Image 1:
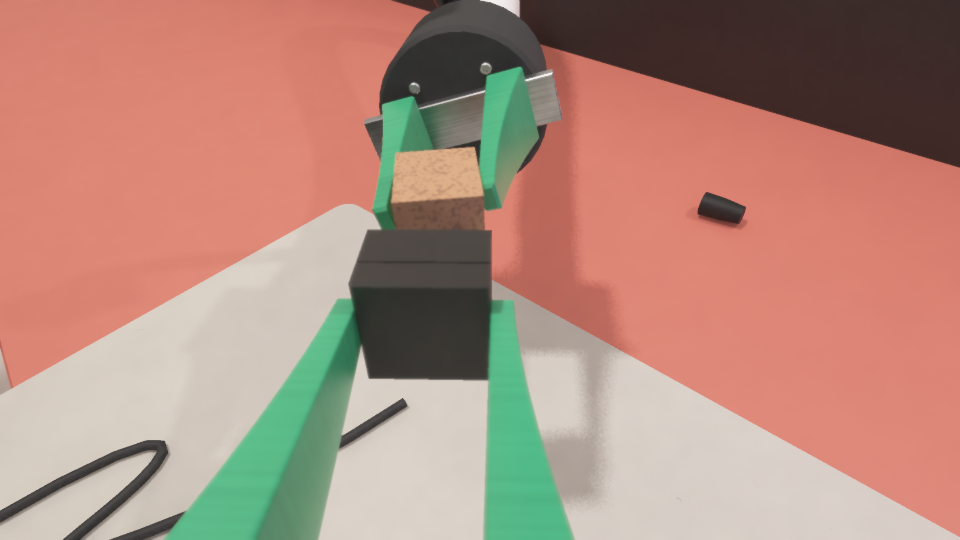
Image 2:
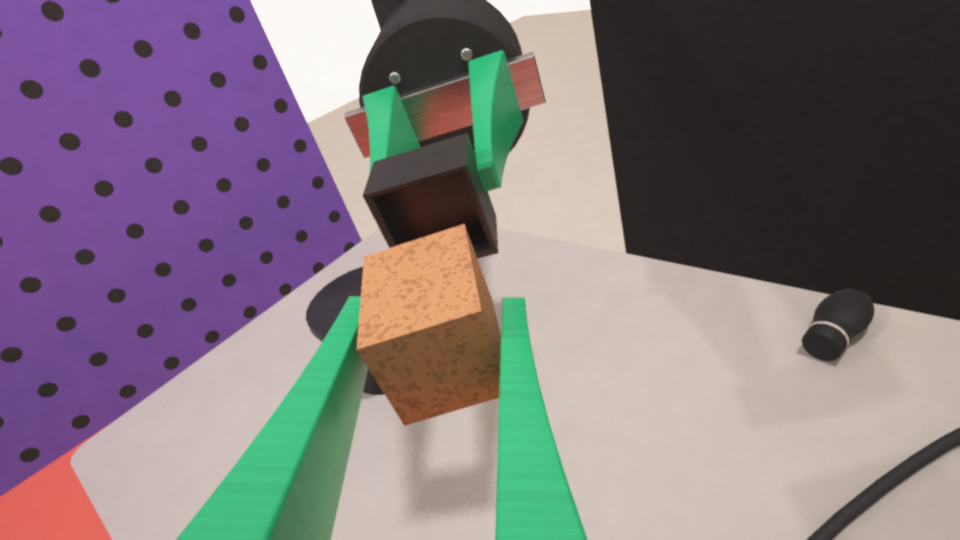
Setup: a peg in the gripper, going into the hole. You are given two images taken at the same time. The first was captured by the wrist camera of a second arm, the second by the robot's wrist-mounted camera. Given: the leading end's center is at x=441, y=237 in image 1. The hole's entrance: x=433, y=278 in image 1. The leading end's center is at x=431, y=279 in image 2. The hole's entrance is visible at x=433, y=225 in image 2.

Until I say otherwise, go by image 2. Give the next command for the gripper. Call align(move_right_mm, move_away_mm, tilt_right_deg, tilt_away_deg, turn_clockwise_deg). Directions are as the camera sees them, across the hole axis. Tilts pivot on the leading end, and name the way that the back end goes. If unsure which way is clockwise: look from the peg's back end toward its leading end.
align(-1.3, -2.4, -7, 2, -1)

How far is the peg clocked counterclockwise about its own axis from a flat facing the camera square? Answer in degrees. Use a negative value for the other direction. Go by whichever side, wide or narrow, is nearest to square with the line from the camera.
15.4

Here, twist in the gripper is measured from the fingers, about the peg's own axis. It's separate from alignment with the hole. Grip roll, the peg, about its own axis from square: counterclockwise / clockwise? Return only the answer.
Counterclockwise
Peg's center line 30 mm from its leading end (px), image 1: x=438, y=193
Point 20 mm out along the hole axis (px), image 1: x=440, y=239
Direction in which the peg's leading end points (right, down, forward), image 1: [0.09, 0.60, -0.80]
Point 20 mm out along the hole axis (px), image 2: x=428, y=262
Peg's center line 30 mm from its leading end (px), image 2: x=438, y=353
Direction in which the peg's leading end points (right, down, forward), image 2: [-0.13, -0.58, 0.80]
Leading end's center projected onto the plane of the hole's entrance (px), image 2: x=436, y=232
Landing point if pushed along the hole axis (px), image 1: x=433, y=285
